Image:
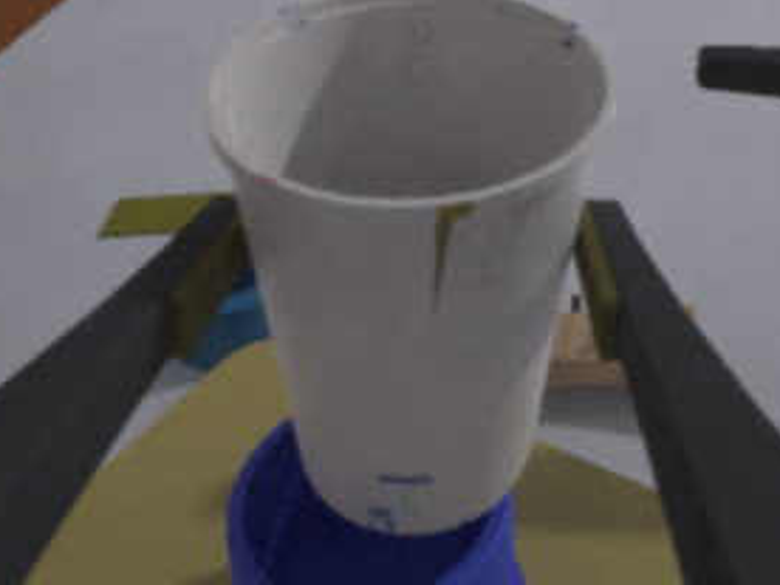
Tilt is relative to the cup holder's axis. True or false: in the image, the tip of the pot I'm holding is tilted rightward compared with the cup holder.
False
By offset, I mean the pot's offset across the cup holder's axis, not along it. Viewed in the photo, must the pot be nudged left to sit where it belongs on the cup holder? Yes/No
Yes
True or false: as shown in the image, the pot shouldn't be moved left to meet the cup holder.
False
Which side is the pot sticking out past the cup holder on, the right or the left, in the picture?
right
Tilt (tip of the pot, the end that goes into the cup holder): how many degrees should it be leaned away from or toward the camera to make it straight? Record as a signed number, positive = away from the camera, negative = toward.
-6°
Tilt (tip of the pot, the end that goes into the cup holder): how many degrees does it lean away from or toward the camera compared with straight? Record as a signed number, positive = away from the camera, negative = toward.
6°
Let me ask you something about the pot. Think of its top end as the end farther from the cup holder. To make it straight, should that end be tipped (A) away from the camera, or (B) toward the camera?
A
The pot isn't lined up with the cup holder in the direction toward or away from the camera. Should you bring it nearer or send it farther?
Nearer
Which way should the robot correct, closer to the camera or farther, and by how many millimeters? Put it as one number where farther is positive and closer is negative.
-4 mm
